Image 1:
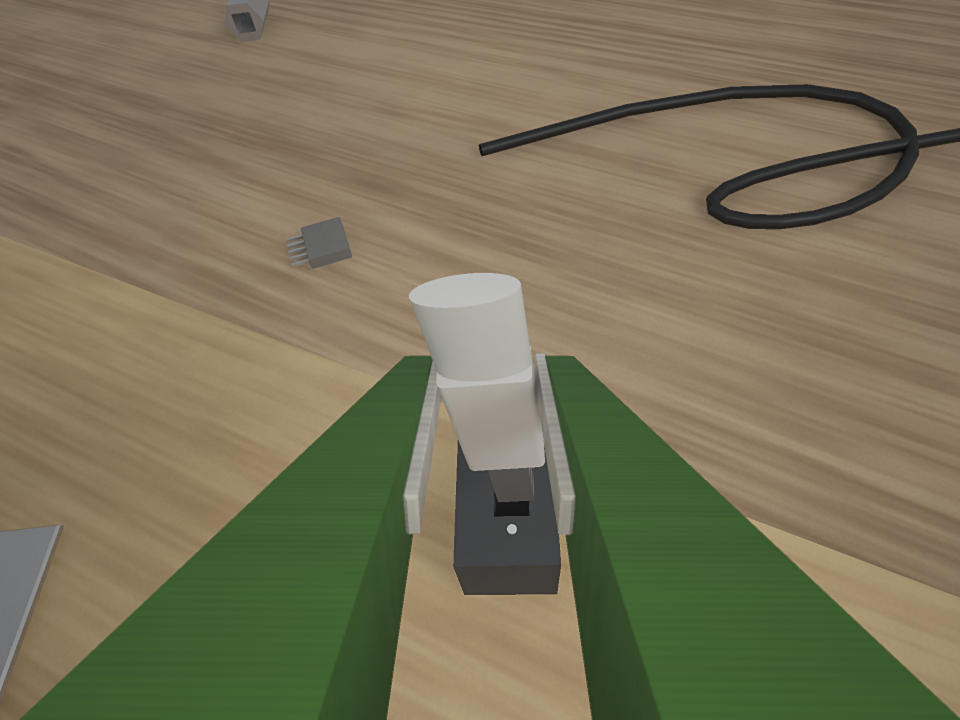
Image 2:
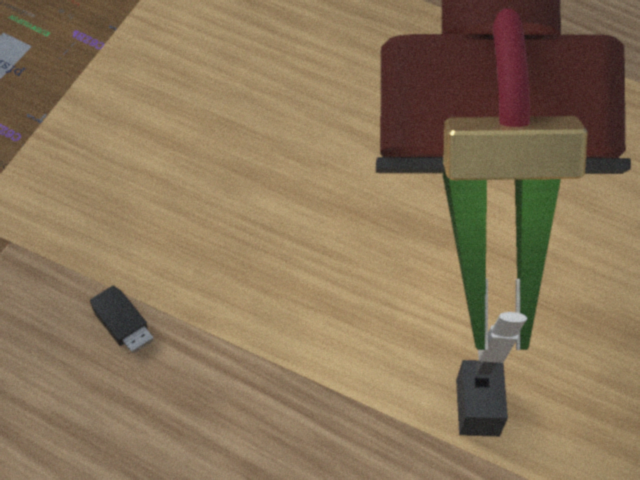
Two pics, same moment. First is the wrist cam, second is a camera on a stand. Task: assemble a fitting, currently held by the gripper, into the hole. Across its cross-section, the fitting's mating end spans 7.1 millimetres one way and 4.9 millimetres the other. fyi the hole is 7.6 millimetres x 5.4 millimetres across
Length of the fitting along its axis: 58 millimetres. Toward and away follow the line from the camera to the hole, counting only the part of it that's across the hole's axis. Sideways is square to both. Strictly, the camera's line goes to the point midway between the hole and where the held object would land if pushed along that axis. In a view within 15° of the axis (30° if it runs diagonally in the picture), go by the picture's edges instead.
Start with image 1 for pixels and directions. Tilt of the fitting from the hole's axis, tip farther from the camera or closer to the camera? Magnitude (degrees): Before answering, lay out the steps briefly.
If it were straight, the fitting would be seen about 23° from end-on
It's seen about 24° from end-on
Its rear end leans 24 - 23 = 1° farther from the camera, so its tip points closer to the camera
=> Closer, 1°
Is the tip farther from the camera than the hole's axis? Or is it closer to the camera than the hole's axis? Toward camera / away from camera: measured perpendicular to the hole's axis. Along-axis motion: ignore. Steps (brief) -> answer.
Image 1: tip at (516, 490), hole at (511, 503)
Image 2: tip at (483, 370), hole at (482, 382)
Let g be the gap along the axis, d the offset away from image 1's camera, and s the offset to the right in image 1
s ≈ 1.2 mm
In image 1 it looks 2.5 mm out along the axis: 0.37 g + 0.93 d - 0.01 s = 2.5
In image 2 it looks 5.9 mm out along the axis: 0.47 g - 0.81 d - 0.35 s = 5.9
Solving: g = 10.7 mm, d = -1.6 mm
=> Closer
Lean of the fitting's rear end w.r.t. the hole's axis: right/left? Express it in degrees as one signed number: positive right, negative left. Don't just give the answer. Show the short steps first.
Tip at (516, 490)
50 mm back along its center line: (474, 331)
If it were straight, that would be at (507, 332)
The difference has a component of 32.1 px left
At about 7.84 px/mm, that's 32.1 / 7.84 = 4.1 mm
Its rear end leans asin(4.1 / 50) = 5° that way, so its tip points right
=> -5
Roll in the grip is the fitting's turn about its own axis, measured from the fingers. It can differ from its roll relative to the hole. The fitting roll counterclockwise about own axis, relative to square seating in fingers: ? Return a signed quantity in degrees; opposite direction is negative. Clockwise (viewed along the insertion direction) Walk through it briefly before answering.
Across its tip, its midline runs from (498, 491) to (534, 489)
Square in the fingers, that would run from (498, 491) to (534, 489)
So it's rolled about 0°
=> 0
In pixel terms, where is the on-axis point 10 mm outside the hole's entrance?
(509, 484)
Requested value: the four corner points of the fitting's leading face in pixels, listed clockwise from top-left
(498, 479), (533, 477), (534, 501), (498, 502)
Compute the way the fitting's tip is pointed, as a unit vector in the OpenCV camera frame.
[0.16, 0.59, 0.79]
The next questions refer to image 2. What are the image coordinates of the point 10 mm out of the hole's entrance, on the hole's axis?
(485, 374)
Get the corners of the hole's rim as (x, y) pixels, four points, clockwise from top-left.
(474, 377), (489, 378), (489, 387), (475, 387)
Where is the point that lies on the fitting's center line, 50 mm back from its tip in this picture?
(508, 324)
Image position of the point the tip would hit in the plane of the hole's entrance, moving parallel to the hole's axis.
(479, 380)
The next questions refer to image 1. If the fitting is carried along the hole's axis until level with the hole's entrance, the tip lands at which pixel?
(517, 510)
